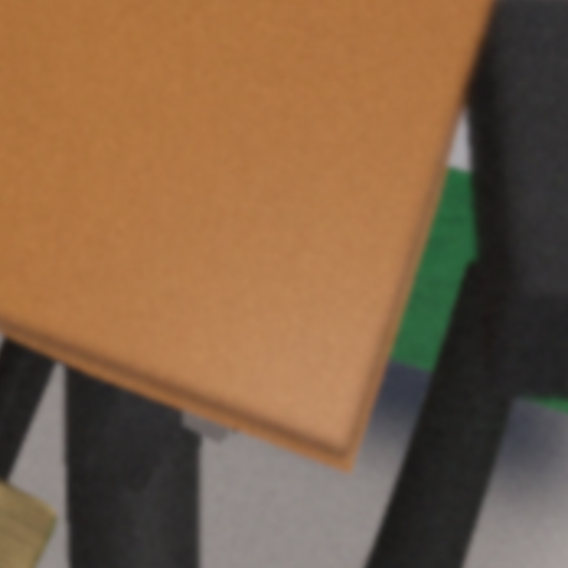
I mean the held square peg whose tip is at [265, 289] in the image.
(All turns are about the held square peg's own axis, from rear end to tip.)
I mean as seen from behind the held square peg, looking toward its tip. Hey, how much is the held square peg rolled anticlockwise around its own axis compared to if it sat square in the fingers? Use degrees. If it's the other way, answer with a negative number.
-17

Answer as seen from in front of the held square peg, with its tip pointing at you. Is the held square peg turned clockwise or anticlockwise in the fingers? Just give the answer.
Anticlockwise

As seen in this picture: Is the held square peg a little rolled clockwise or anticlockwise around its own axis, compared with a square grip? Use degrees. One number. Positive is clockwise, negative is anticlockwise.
17

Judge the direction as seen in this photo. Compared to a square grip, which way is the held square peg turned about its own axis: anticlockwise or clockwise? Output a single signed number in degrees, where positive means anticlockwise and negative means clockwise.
-17
